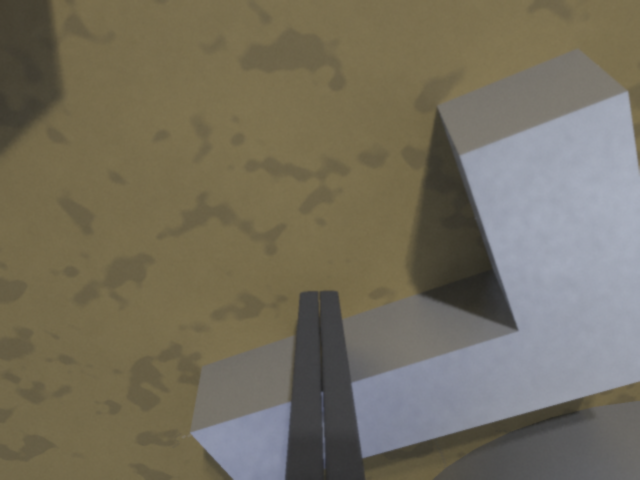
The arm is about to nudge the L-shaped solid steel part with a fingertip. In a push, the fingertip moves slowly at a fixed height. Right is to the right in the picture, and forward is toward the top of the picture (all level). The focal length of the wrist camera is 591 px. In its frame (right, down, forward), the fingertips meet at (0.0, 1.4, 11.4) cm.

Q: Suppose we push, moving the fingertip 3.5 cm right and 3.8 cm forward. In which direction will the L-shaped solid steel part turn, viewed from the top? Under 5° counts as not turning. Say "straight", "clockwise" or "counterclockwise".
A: clockwise
